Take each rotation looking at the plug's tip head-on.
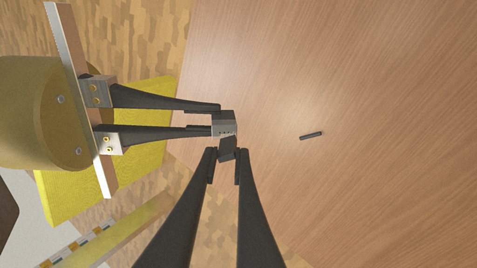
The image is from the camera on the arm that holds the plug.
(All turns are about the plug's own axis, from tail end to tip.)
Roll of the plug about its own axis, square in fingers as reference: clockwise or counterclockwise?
clockwise

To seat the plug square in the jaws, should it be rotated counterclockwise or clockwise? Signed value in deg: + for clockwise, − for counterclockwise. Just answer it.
-20
